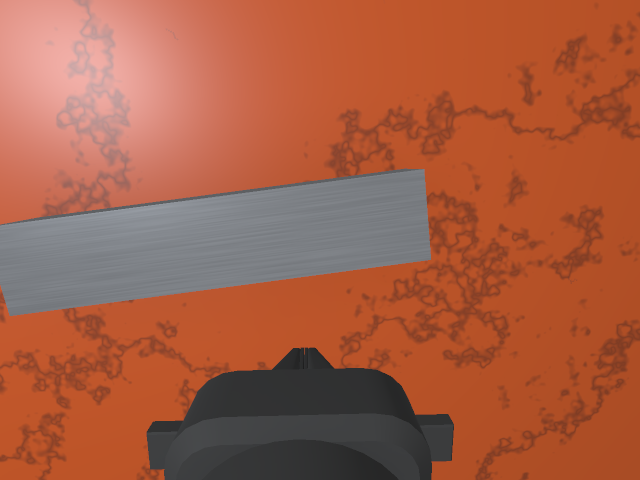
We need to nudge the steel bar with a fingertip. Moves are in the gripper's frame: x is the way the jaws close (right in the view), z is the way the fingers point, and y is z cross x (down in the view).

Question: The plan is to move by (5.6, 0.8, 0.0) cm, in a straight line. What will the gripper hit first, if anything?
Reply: Nothing

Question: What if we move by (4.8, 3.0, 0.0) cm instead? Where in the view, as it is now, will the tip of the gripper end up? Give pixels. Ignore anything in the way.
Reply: (410, 417)
